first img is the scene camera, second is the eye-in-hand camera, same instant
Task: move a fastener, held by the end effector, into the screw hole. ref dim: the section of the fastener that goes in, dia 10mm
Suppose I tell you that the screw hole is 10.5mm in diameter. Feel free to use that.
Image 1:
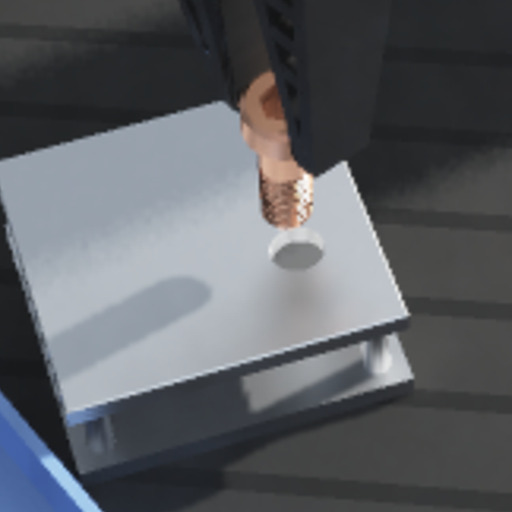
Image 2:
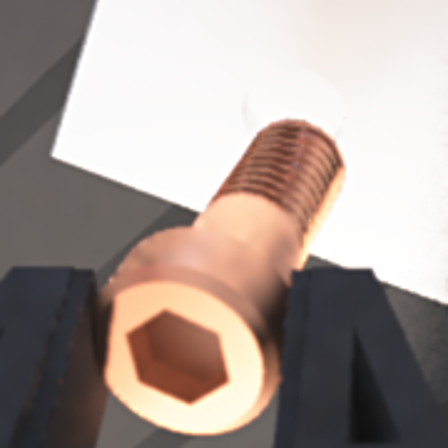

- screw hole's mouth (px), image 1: (297, 248)
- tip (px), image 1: (286, 207)
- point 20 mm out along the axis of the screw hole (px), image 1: (288, 179)
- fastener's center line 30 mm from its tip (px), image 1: (283, 116)
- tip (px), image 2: (298, 163)
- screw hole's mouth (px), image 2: (293, 114)
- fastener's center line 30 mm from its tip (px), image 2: (196, 328)
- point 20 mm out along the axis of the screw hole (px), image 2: (263, 213)
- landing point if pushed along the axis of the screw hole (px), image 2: (311, 114)
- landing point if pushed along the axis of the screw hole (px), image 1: (290, 243)
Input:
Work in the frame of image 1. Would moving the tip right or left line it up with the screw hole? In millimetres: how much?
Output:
right, 1.0 mm
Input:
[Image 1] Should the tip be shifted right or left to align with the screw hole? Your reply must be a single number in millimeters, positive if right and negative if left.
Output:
1.0
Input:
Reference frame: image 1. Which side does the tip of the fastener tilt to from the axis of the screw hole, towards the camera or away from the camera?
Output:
away
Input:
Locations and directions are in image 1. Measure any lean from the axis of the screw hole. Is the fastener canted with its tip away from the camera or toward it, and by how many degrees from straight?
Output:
Tip away from the camera, 8°
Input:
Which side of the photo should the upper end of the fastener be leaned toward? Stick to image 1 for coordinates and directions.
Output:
The left.
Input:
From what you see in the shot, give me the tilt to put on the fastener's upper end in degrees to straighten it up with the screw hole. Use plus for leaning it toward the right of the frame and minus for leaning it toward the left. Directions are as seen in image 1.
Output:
-3°
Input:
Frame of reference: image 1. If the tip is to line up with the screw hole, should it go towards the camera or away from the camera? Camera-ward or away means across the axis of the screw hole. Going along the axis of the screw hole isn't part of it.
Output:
towards
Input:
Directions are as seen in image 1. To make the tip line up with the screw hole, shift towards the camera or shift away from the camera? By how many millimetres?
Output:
towards, 1.6 mm
